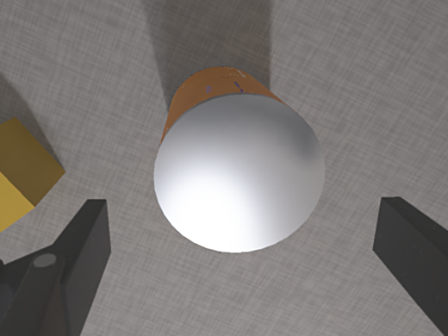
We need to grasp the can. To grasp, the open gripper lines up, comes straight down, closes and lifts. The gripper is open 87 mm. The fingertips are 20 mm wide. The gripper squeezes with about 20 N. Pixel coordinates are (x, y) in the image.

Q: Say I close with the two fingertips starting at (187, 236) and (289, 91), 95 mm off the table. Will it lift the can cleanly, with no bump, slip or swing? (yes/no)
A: yes
